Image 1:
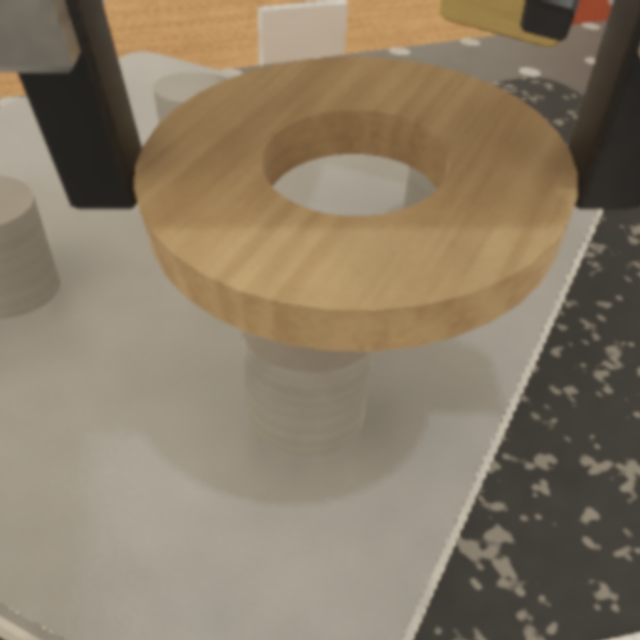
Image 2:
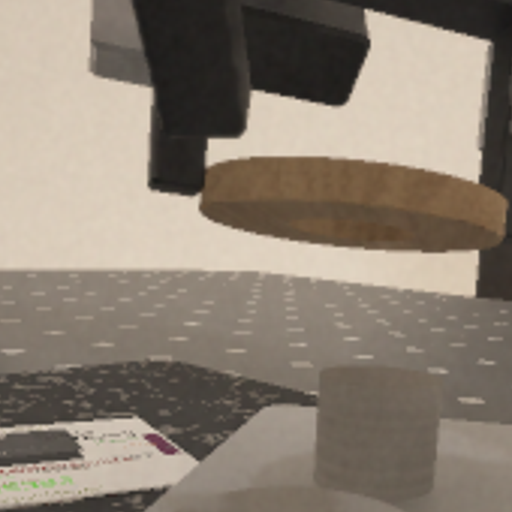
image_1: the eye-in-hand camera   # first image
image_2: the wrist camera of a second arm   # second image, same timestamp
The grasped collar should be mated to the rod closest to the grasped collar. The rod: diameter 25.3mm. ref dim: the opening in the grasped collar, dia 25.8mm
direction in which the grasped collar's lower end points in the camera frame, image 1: [0.00, 0.56, 0.83]
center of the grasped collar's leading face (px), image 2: (351, 230)
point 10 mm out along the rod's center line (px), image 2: (384, 327)
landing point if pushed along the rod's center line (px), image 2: (343, 370)
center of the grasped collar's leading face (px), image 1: (354, 203)
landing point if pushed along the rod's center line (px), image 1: (340, 352)
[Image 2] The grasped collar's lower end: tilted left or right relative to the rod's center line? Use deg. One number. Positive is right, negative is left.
-1
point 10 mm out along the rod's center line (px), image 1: (311, 281)
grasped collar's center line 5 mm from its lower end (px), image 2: (354, 204)
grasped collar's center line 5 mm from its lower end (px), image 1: (355, 171)
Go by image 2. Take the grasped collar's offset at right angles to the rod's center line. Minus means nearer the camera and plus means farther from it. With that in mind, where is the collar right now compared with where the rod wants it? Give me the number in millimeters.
+4.4 mm
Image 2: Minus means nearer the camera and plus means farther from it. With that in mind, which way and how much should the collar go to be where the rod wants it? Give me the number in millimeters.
-4.4 mm
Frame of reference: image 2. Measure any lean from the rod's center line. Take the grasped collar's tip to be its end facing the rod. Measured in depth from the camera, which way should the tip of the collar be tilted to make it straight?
Away from the camera
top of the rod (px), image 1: (309, 327)
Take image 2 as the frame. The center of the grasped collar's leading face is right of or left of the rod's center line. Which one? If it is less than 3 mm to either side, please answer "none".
left
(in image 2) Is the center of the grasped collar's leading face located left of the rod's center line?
yes
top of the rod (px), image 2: (381, 376)
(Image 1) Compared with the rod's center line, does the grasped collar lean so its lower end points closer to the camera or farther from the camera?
farther
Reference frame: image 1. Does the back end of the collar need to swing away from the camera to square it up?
Yes
